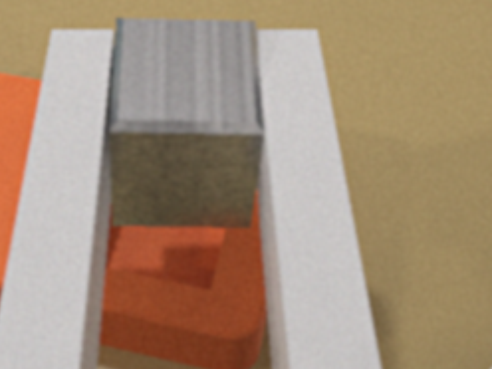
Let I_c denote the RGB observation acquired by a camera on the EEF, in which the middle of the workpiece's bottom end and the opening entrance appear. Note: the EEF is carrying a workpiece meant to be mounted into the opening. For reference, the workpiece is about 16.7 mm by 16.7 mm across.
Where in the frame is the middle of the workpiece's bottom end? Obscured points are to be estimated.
[181, 173]
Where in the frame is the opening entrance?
[159, 215]
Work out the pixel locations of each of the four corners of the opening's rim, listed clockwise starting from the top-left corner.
[114, 149], [239, 173], [210, 290], [74, 260]
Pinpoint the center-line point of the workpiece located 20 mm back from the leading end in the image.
[186, 72]
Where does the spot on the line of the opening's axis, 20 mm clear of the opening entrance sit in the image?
[153, 123]
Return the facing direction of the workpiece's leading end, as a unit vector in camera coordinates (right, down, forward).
[-0.03, 0.72, 0.70]
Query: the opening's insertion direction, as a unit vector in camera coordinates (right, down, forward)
[0.02, 0.73, 0.68]
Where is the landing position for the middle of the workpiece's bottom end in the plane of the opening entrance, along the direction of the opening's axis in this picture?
[182, 220]
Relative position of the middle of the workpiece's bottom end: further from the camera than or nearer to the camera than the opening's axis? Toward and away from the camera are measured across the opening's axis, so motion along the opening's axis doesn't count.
Nearer
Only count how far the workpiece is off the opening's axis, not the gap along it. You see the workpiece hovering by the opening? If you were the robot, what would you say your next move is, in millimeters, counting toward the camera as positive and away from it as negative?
-0.9 mm
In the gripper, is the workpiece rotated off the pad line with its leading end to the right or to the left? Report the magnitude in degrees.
Left, 2°
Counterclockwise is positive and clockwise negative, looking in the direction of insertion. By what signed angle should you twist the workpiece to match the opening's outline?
-14°
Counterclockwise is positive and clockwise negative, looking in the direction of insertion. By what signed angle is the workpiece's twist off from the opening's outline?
+14°
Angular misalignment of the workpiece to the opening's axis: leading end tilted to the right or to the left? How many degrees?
Left, 3°
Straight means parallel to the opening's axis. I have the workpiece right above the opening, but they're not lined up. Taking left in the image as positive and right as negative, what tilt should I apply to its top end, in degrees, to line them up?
3°
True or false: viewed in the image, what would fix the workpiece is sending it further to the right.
False
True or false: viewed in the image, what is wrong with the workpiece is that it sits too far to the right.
True
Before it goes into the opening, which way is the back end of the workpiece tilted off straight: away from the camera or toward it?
The back end is tilted 2° toward the camera.
